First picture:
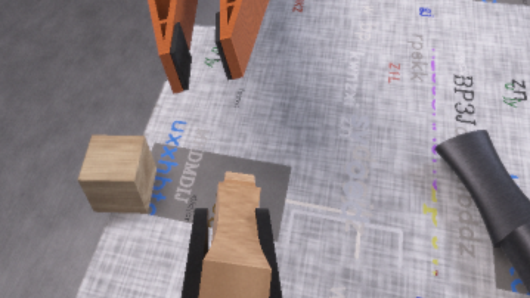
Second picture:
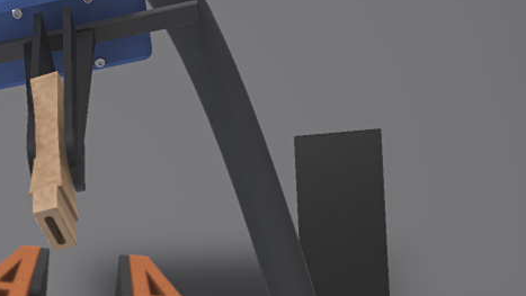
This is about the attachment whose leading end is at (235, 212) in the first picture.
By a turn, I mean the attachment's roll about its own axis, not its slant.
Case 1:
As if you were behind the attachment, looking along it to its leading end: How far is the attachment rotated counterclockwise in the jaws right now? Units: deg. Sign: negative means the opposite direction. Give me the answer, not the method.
-7

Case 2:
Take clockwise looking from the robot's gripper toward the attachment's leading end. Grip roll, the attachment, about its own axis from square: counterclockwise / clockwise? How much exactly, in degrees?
clockwise, 7 degrees
